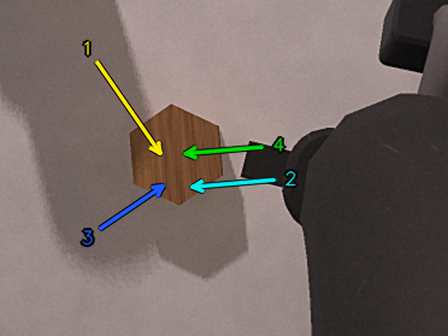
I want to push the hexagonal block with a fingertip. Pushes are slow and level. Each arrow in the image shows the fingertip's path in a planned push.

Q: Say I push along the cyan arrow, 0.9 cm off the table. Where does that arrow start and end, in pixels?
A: From [274, 179] to [192, 186]

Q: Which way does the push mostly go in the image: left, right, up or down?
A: left

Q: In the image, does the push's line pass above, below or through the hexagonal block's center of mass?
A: Below it

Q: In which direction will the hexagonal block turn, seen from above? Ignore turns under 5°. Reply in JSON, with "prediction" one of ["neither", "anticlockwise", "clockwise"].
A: {"prediction": "clockwise"}
